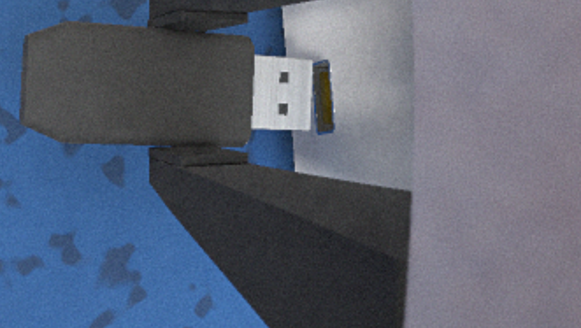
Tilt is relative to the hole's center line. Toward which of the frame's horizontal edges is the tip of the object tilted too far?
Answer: Toward the bottom edge

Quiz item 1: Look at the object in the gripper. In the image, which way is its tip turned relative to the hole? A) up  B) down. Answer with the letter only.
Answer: B

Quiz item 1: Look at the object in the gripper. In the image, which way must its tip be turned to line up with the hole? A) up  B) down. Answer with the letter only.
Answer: A

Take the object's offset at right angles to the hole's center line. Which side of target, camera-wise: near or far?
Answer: Near.

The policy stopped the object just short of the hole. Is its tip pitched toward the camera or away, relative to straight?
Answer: Its tip is pitched toward the camera.

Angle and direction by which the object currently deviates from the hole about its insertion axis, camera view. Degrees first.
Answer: 9° clockwise

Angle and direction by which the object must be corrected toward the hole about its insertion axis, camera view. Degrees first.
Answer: 9° counterclockwise
